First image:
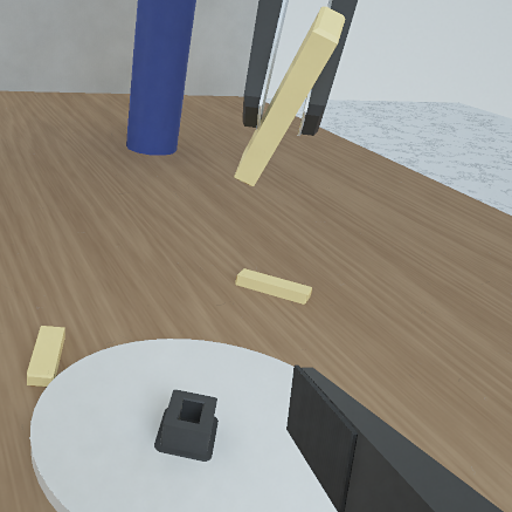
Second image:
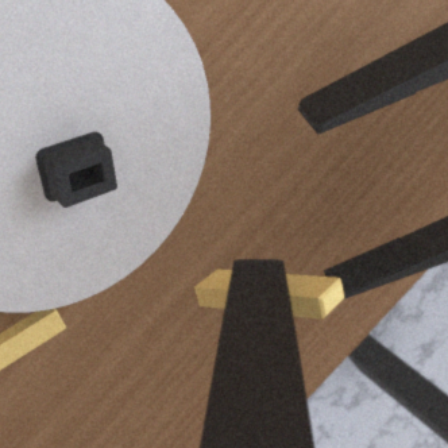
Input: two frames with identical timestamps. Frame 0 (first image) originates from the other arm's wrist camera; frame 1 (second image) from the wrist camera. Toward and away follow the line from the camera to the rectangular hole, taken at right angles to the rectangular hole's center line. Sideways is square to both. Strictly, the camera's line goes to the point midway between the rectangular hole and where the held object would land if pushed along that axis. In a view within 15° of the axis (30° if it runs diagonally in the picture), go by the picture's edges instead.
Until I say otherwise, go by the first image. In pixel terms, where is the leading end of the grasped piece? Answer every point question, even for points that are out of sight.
[247, 171]
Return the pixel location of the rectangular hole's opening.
[191, 410]
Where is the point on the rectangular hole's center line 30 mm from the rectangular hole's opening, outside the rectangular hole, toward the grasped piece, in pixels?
[204, 335]
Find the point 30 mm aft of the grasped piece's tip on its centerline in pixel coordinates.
[306, 66]
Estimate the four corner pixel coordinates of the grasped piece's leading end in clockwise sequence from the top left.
[244, 157], [258, 164], [250, 185], [236, 178]
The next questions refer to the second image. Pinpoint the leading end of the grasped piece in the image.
[206, 287]
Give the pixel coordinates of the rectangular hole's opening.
[87, 178]
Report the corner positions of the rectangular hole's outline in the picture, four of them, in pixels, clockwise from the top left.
[68, 174], [101, 163], [104, 181], [72, 193]
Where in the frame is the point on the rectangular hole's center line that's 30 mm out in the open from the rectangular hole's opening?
[129, 215]
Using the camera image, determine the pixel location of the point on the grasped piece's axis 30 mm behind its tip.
[299, 295]
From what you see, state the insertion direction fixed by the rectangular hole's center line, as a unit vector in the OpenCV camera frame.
[-0.58, -0.52, 0.63]
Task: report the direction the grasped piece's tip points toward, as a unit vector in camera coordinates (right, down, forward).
[-0.80, -0.10, 0.59]
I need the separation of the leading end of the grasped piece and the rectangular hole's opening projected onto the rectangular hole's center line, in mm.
80 mm
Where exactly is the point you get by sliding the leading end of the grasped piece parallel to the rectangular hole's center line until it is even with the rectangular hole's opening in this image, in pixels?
[77, 173]
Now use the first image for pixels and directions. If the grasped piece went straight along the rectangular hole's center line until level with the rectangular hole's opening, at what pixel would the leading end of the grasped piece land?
[201, 407]
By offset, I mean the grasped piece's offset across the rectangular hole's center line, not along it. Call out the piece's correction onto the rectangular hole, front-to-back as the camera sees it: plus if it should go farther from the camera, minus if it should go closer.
-3 mm
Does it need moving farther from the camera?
No.
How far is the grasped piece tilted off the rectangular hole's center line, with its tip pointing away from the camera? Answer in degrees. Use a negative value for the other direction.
22.7
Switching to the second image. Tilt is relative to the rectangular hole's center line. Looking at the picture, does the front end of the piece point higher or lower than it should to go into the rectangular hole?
lower
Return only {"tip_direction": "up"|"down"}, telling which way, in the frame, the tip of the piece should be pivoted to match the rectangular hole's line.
{"tip_direction": "up"}
